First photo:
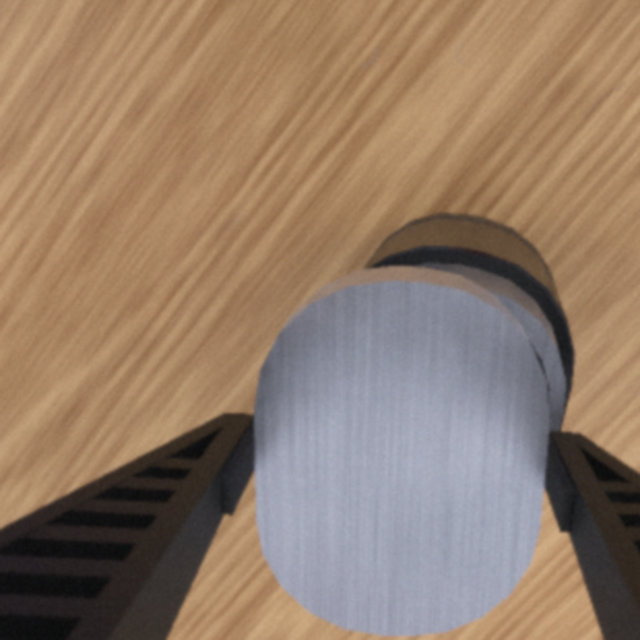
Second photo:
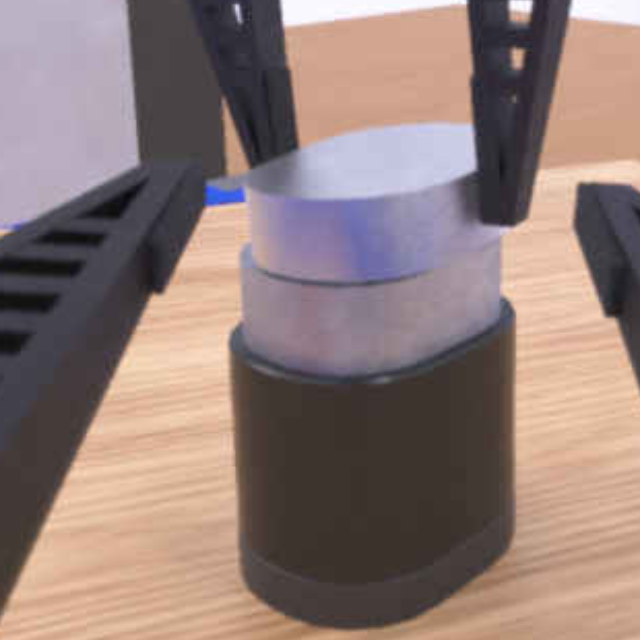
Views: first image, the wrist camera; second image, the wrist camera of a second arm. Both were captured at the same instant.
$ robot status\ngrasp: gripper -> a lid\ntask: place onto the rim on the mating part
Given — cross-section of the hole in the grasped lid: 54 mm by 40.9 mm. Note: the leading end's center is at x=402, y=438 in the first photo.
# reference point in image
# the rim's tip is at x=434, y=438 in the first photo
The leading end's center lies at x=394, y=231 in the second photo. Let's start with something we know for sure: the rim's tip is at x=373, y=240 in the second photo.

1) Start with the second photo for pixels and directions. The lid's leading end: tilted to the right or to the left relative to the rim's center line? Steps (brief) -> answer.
Leading end at x=394, y=231
10 mm back along its center line: x=389, y=180
If it were straight, that would be at x=393, y=180
The difference has a component of 4.0 px to the left
At about 5.35 px/mm, that's 4.0 / 5.35 = 0.7 mm
Its back end leans asin(0.7 / 10) = 4° that way, so its leading end points to the right
Final answer: right
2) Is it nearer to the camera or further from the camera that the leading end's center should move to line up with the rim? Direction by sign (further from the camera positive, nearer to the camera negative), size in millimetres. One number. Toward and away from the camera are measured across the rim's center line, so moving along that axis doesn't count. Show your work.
The second photo: leading end at x=394, y=231, rim at x=373, y=240
The first photo: leading end at x=402, y=438, rim at x=434, y=438
Let g be the gap along the axis, d the offset away from the second photo's camera, and s the offset to the right in the second photo
s ≈ 4.0 mm
In the second photo it looks 1.6 mm out along the axis: 0.95 g + 0.31 d = 1.6
In the first photo it looks -5.2 mm across the axis (right is positive): 0.64 d - 0.77 s = -5.2
Solving: g = 2.8 mm, d = -3.3 mm
Final answer: 3.3
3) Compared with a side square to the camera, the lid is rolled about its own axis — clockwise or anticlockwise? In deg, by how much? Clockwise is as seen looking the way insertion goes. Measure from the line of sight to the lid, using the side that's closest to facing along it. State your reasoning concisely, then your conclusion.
Across its leading end, its midline runs from x=302, y=222 to x=494, y=241
Square to the camera, that would run from x=279, y=242 to x=507, y=220
So it's rolled about 34° clockwise
Final answer: 34° clockwise
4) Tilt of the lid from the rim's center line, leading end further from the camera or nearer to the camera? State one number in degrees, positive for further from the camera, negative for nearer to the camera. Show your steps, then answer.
If it were straight, the lid would be seen about 72° from end-on
It's seen about 73° from end-on
Its back end leans 73 - 72 = 1° further from the camera, so its leading end points nearer to the camera
Final answer: -1
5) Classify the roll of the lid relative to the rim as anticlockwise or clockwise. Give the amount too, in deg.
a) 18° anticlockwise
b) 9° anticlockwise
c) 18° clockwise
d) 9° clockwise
b
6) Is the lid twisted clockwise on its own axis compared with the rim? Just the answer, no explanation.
no
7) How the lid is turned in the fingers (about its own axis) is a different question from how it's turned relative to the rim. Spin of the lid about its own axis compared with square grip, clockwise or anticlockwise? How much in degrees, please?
1° anticlockwise
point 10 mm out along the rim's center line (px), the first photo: x=430, y=460
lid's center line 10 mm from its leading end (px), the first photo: x=401, y=460
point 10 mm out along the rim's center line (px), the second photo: x=372, y=190
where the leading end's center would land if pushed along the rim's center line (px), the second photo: x=394, y=245
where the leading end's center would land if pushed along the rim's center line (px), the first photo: x=403, y=433
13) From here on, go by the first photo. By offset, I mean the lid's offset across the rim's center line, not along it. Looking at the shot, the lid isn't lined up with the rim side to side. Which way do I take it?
Right
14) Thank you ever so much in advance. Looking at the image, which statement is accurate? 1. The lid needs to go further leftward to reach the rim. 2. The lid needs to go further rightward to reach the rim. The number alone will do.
2
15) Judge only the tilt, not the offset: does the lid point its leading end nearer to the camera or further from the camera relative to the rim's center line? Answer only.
further
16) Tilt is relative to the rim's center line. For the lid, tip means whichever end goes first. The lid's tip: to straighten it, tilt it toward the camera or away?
Toward, by 2°.
